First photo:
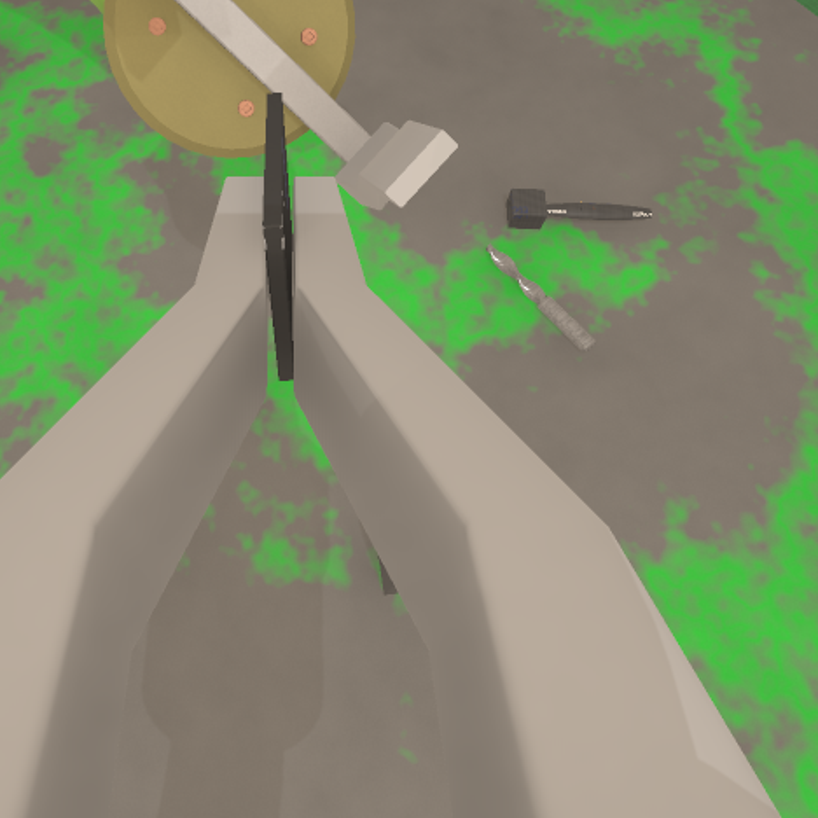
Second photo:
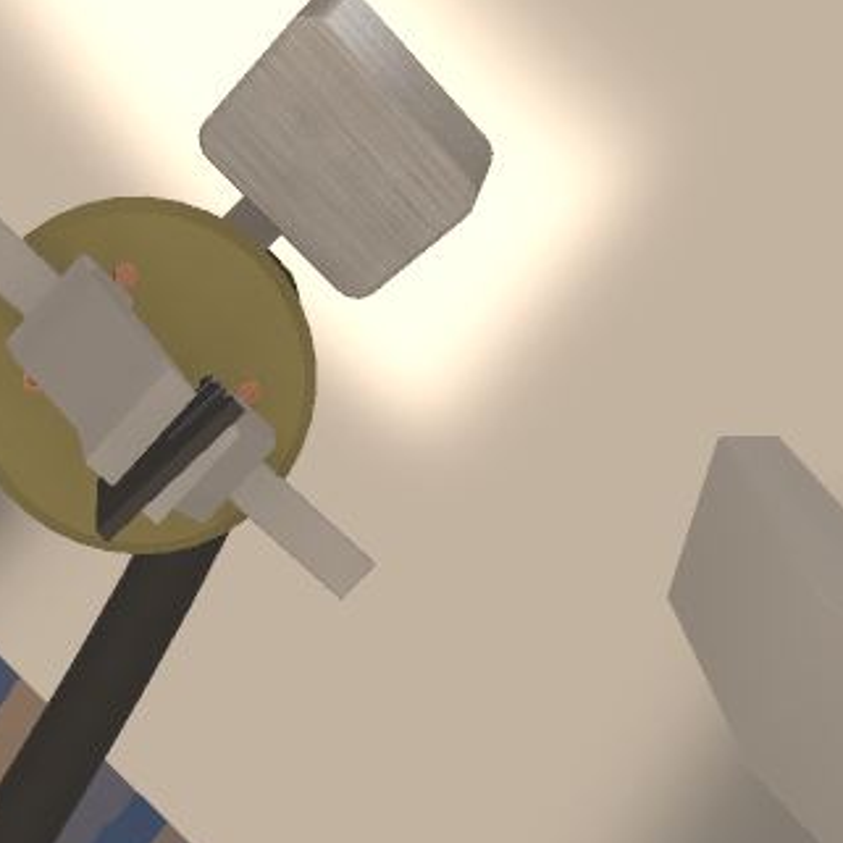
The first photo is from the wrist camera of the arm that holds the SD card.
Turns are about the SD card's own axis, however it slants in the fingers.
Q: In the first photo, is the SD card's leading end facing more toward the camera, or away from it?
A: Away

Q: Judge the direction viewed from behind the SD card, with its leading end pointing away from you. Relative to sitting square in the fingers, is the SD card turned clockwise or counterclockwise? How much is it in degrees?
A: 4.0° counterclockwise

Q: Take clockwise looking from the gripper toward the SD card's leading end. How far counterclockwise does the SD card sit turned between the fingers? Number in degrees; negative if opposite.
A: 4.0
